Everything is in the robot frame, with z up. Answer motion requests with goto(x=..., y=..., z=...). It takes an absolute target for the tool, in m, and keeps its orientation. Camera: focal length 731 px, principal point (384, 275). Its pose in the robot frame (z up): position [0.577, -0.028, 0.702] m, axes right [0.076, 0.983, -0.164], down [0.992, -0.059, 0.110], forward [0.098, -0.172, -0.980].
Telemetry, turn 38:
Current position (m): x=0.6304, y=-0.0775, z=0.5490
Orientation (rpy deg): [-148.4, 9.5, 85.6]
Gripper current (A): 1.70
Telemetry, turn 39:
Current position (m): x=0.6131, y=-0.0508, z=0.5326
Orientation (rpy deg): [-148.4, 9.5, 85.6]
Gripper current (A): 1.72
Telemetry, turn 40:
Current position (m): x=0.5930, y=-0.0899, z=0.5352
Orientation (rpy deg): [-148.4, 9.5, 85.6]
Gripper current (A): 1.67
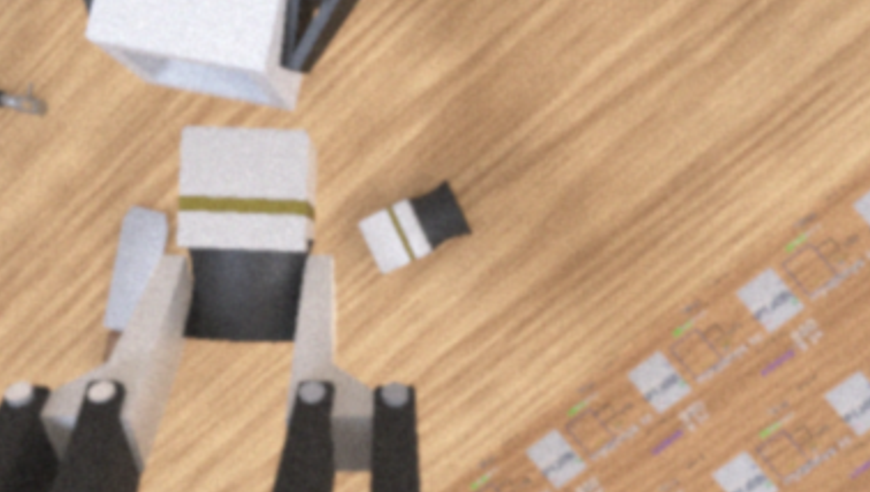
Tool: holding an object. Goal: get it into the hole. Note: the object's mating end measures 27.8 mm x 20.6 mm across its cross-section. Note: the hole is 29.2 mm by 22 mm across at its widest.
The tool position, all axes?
x=0.5930, y=-0.0899, z=0.5352
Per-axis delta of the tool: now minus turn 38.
x=-0.0374, y=-0.0124, z=-0.0138
